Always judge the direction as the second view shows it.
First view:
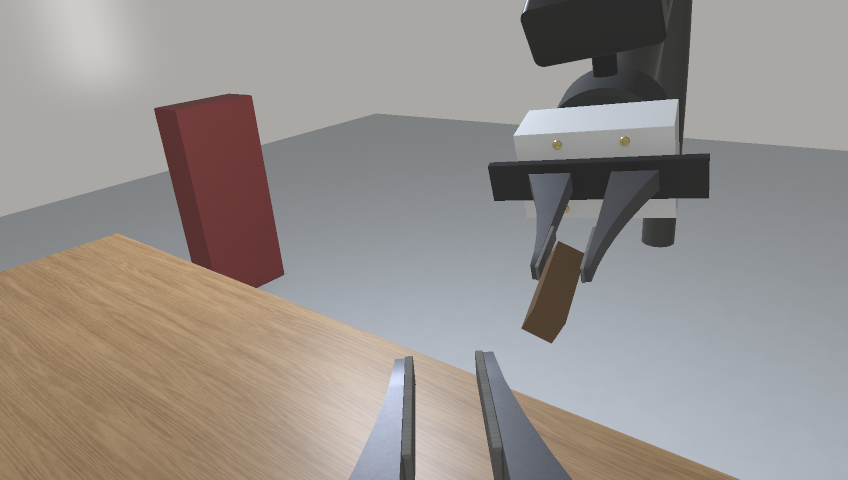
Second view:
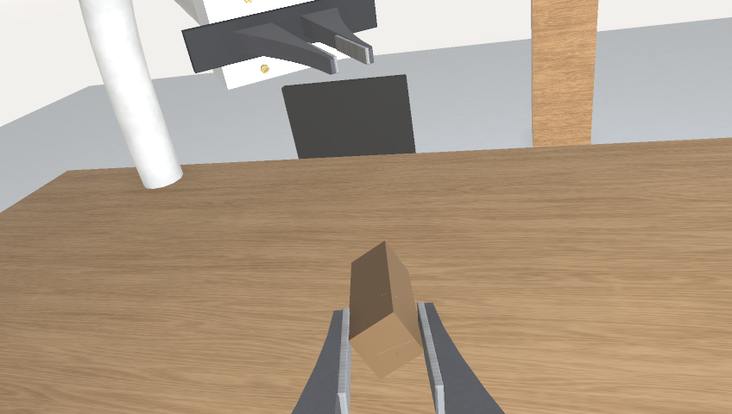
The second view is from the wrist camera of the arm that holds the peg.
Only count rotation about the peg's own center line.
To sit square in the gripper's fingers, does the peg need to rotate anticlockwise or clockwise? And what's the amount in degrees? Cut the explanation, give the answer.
31° clockwise
